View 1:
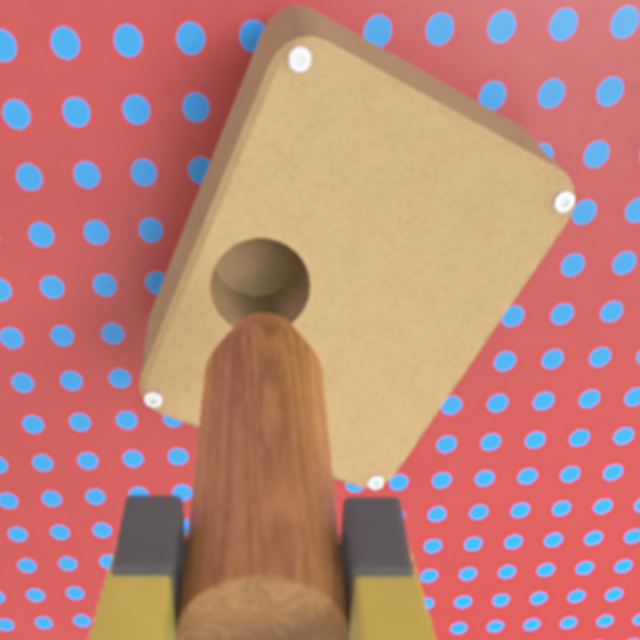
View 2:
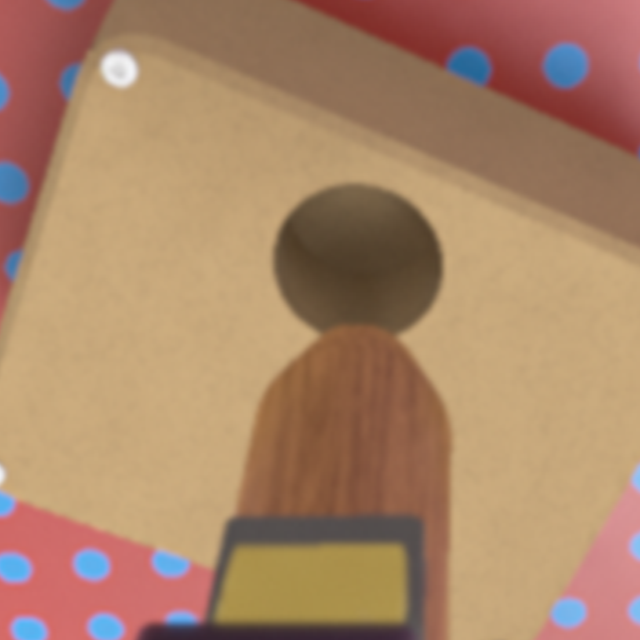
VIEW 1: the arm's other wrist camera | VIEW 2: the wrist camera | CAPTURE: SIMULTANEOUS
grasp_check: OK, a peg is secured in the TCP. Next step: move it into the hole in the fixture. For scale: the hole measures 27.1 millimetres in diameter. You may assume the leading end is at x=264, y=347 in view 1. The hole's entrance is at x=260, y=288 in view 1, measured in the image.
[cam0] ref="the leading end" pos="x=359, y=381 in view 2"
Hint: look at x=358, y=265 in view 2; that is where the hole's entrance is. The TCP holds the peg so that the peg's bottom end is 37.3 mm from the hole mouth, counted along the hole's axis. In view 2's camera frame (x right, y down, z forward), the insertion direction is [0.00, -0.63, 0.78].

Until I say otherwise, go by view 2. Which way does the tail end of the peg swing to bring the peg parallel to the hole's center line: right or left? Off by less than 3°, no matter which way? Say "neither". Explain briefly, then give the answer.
Leading end at x=359, y=381
30 mm back along its center line: x=346, y=492
If it were straight, that would be at x=347, y=500
The difference has a component of 1.7 px left
At about 7.96 px/mm, that's 1.7 / 7.96 = 0.2 mm
Its tail end leans asin(0.2 / 30) = 0° that way
So: neither
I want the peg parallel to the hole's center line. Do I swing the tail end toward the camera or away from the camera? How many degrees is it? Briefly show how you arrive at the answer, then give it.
Leading end at x=359, y=381
30 mm back along its center line: x=346, y=492
If it were straight, that would be at x=347, y=500
The difference has a component of 7.8 px toward the camera
At about 6.7 px/mm, that's 7.8 / 6.7 = 1.2 mm
Its tail end leans asin(1.2 / 30) = 2° that way, so its leading end points away from the camera
So: Away, 2°
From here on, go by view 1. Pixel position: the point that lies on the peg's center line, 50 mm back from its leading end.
x=263, y=471
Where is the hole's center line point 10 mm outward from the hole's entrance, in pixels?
x=261, y=304
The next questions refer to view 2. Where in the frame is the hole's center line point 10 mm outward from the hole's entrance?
x=354, y=295
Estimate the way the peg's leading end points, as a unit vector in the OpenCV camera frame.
[0.00, -0.60, 0.80]
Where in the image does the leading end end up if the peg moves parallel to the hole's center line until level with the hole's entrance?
x=371, y=263
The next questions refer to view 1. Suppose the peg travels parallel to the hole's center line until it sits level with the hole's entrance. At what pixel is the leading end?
x=258, y=280
